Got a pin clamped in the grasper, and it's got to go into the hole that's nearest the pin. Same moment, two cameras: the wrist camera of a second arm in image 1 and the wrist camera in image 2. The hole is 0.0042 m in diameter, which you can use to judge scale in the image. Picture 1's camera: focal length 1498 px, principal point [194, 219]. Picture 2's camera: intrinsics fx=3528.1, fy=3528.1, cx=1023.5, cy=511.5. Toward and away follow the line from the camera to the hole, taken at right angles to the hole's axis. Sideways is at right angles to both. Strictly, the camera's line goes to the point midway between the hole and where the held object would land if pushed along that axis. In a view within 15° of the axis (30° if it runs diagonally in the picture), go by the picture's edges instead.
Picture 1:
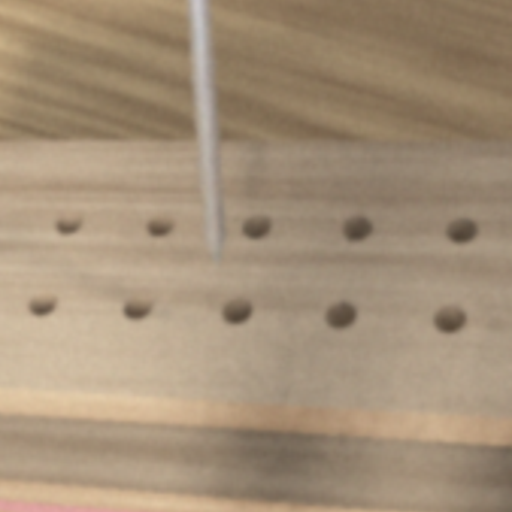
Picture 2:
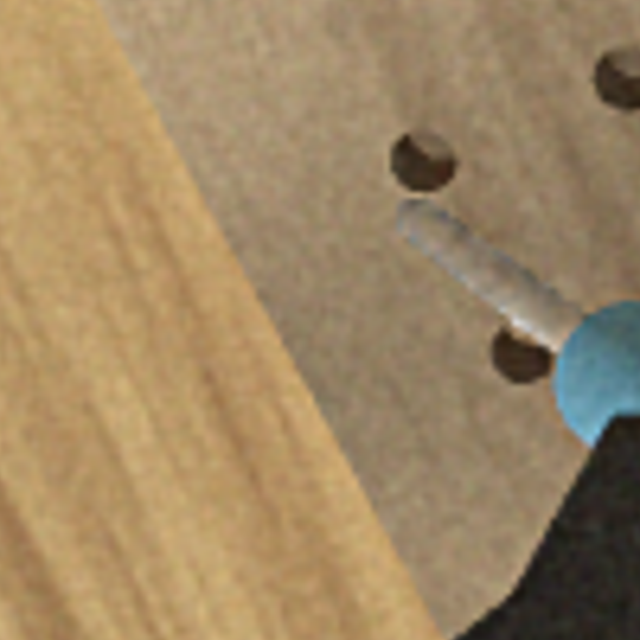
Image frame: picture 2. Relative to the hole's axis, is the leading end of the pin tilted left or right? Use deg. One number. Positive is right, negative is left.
-20
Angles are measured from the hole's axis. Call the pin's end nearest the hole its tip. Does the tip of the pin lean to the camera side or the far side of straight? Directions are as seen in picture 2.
It leans to the far side, by 18°.
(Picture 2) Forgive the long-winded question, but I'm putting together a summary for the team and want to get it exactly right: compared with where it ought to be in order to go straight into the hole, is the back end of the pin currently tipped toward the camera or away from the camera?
Toward
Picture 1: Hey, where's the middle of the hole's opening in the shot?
[237, 311]
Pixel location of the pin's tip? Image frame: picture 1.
[216, 267]
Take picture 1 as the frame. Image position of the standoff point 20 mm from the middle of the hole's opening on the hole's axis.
[200, 219]
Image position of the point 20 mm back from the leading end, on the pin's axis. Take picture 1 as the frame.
[207, 124]
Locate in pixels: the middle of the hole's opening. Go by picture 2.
[423, 161]
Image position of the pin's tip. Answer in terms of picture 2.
[399, 205]
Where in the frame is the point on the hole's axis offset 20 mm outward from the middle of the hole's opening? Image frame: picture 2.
[369, 278]
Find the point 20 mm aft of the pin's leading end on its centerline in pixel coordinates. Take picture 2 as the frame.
[500, 280]
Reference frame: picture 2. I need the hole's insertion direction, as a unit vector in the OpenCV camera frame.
[0.00, -0.43, 0.90]
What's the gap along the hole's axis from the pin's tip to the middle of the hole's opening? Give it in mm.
9.6 mm
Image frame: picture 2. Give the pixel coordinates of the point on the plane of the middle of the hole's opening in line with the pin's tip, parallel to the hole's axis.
[423, 152]
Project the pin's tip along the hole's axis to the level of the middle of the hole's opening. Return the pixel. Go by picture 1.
[233, 309]
